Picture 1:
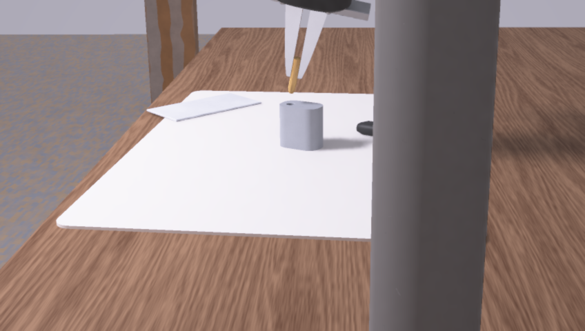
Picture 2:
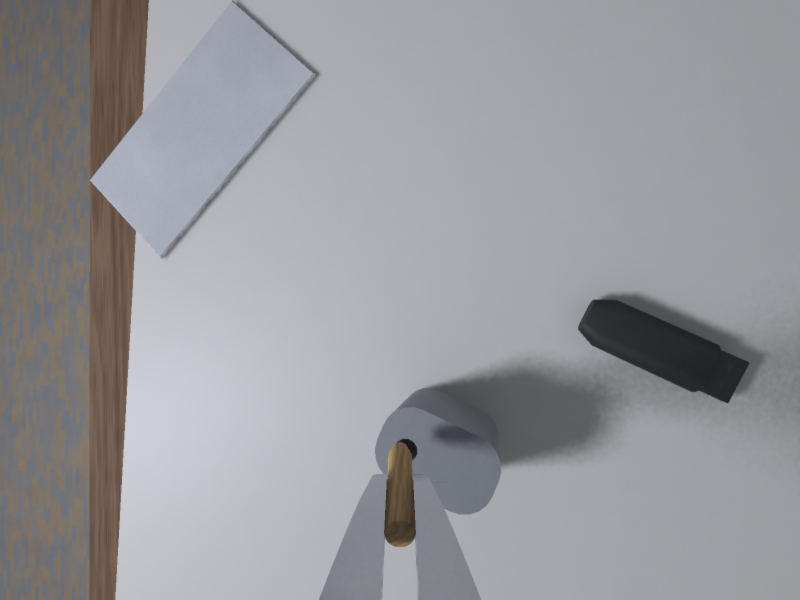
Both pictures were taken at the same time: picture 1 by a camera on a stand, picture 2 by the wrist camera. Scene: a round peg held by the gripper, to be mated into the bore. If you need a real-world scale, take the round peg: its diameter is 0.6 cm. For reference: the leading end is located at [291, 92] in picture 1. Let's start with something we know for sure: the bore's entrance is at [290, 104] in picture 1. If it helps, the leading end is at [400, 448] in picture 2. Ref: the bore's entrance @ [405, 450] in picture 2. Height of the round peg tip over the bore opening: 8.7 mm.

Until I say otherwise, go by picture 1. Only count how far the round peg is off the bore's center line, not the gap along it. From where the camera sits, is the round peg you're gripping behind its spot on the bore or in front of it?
Behind
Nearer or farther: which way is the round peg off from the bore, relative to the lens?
Farther
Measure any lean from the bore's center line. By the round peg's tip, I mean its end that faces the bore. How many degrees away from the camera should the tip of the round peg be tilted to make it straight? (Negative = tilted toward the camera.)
-15.1°
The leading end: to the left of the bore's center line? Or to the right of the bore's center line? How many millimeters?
Right, 0.4 mm
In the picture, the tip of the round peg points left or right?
left
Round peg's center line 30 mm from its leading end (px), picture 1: [297, 59]
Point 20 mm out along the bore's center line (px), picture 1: [290, 79]
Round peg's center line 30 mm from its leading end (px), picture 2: [400, 530]
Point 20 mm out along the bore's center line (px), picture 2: [390, 475]
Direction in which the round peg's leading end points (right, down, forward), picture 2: [0.00, -0.20, 0.98]
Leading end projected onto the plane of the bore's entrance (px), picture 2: [406, 439]
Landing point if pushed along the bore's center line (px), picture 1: [291, 103]
